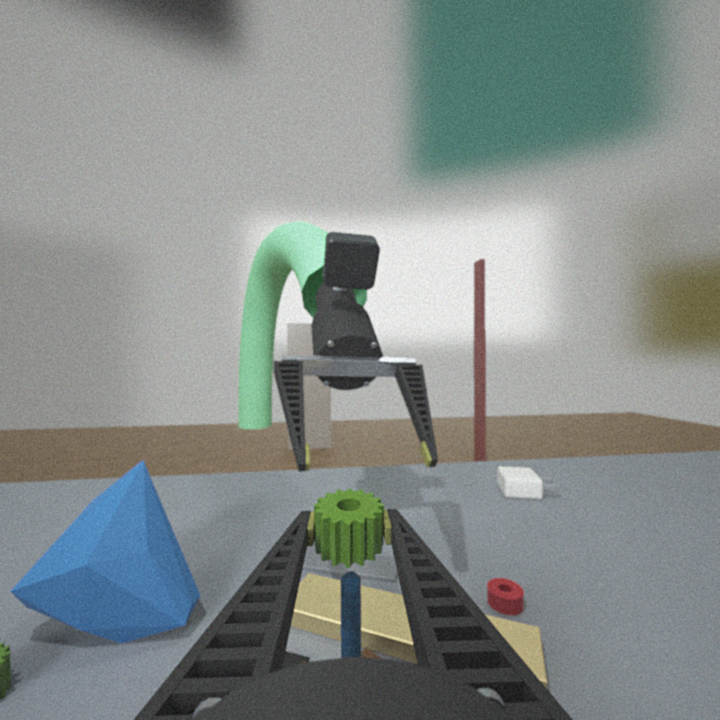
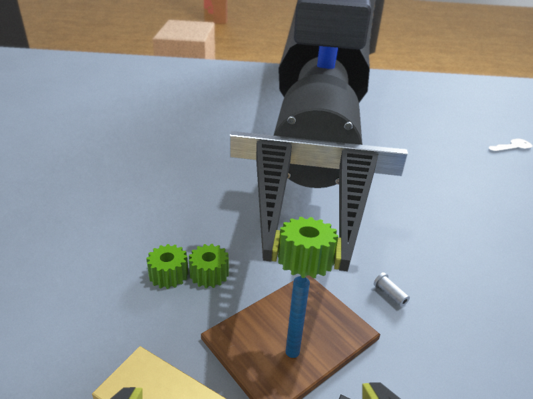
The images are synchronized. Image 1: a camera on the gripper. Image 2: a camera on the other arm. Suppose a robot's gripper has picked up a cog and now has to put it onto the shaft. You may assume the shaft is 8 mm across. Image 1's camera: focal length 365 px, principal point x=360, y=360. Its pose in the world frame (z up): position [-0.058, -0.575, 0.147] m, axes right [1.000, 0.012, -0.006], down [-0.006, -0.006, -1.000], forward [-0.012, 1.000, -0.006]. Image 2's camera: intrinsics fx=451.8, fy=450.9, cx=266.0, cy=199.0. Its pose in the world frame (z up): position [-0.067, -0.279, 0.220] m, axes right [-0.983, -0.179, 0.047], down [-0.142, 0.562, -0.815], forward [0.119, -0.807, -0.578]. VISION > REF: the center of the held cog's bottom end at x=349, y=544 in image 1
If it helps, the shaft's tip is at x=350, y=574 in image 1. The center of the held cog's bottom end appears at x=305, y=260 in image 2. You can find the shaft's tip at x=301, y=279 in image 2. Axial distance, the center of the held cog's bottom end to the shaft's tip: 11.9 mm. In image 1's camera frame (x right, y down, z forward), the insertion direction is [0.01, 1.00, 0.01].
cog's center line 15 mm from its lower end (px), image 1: x=348, y=507
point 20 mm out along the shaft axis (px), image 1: x=350, y=522
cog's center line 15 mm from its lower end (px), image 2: x=308, y=233
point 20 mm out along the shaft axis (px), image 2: x=306, y=248
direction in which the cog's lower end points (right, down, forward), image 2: [-0.06, 0.87, 0.48]
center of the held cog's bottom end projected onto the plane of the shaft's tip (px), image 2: x=303, y=278
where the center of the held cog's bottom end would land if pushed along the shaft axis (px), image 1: x=349, y=575
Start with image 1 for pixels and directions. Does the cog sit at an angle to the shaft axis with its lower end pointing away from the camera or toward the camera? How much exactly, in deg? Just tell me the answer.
away, 6°
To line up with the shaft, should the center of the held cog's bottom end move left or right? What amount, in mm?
right, 0.6 mm
